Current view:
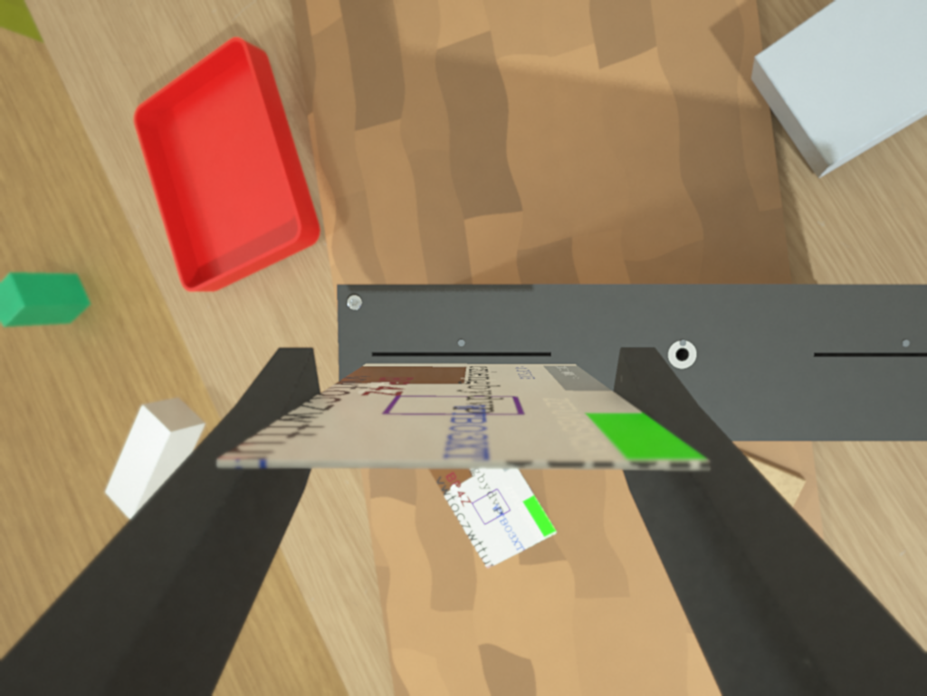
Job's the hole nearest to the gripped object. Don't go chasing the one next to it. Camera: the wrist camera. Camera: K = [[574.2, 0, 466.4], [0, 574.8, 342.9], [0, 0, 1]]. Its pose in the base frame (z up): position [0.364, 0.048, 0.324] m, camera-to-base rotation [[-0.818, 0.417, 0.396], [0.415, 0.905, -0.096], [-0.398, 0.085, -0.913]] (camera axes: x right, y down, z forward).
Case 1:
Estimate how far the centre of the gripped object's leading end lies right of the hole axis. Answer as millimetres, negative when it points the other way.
2.7
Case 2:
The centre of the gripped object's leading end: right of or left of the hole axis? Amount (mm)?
2.7 mm right
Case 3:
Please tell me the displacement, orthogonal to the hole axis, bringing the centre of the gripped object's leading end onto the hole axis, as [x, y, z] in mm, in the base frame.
[2.2, -1.1, 1.1]
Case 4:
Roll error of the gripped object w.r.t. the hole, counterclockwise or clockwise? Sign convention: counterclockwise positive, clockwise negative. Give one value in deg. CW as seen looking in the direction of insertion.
0
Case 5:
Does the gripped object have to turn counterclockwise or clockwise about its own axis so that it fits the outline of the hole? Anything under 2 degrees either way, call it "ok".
ok
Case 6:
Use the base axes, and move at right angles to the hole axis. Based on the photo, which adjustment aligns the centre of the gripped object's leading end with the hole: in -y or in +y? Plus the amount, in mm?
1.1 mm -y
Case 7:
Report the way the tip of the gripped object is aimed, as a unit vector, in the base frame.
[0.34, -0.17, -0.92]
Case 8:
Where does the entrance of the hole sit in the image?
(461, 354)
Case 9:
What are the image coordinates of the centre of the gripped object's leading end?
(470, 365)
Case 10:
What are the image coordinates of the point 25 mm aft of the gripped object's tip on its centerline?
(469, 380)
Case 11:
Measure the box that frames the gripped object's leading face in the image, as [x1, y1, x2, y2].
[371, 363, 569, 367]
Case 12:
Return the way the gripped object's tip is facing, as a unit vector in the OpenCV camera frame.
[0.02, -0.09, 1.00]
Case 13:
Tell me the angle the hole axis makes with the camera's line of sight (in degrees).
7
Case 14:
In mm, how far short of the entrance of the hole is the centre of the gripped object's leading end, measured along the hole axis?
Can't tell exactly from nearly end-on: about 14 to 32 mm. A side view would help.
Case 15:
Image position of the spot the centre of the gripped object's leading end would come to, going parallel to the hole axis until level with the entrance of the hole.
(470, 354)
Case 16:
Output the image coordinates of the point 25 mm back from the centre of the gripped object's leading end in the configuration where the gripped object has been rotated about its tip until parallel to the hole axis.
(470, 381)
